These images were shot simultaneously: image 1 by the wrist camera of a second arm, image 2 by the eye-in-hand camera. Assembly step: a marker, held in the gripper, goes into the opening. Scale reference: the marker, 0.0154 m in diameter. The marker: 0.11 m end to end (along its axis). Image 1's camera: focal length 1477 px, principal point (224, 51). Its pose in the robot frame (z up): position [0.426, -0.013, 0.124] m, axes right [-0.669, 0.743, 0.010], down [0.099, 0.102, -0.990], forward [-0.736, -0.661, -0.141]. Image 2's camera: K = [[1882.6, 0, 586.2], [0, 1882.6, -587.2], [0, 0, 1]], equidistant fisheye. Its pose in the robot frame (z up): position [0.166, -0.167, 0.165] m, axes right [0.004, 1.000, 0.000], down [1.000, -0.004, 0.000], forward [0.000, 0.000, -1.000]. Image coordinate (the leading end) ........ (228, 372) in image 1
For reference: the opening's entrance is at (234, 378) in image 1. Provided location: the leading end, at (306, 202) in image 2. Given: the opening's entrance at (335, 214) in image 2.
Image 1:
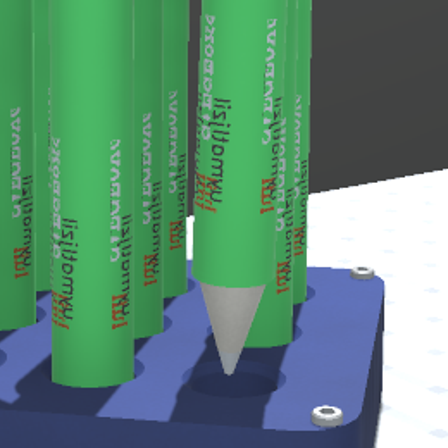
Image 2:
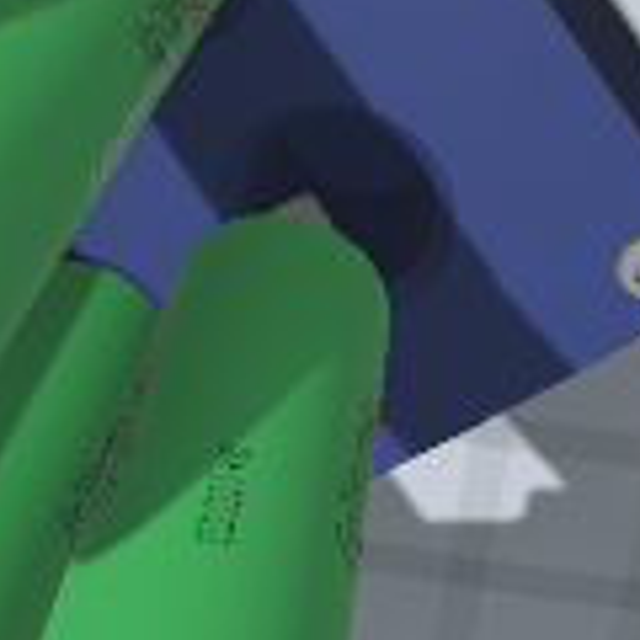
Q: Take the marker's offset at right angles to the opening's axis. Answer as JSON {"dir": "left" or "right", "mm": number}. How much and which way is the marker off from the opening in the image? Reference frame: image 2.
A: {"dir": "left", "mm": 2.4}
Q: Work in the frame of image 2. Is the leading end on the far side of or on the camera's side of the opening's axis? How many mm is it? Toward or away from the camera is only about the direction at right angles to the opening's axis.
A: Camera's side, 0.3 mm
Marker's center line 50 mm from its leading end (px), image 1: (239, 111)
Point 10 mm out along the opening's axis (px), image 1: (234, 326)
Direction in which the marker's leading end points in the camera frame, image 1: [-0.04, 0.98, 0.17]
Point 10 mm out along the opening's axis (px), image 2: (318, 267)
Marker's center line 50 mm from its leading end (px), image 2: (221, 552)
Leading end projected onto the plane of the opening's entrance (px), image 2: (306, 202)
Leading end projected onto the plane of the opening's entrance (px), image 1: (228, 373)
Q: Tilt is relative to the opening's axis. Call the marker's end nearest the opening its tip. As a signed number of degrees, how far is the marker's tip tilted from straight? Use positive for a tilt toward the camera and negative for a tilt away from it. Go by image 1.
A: -2°
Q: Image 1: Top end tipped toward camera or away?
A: toward
